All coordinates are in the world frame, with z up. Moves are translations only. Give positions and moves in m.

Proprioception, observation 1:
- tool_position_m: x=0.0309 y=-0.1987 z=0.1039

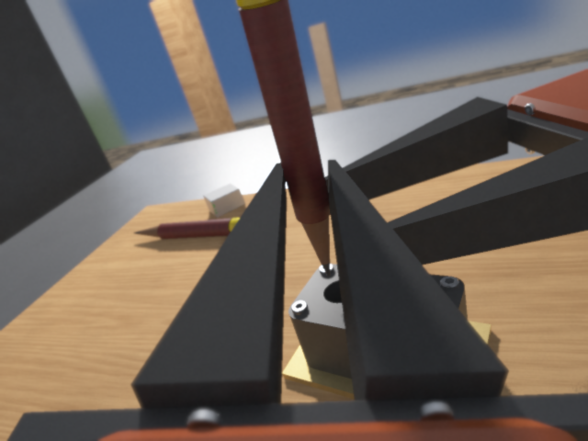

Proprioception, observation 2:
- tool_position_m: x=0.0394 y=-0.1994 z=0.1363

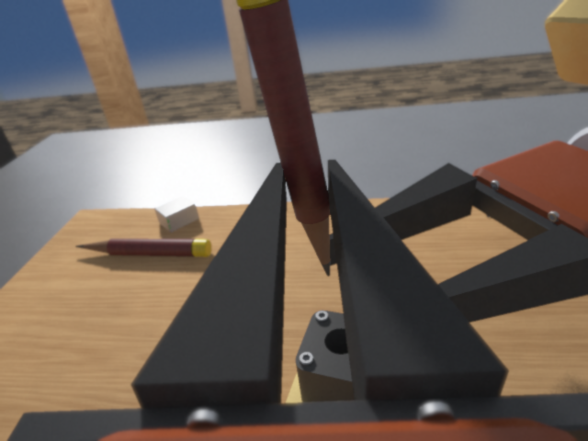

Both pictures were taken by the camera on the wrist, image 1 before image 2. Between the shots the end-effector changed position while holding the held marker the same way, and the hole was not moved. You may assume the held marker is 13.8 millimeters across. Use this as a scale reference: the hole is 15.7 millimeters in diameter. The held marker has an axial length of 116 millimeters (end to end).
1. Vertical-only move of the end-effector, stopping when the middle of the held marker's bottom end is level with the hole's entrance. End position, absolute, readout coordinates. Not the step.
x=0.0394 y=-0.1994 z=0.0947
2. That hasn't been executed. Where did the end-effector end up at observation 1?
x=0.0309 y=-0.1987 z=0.1039
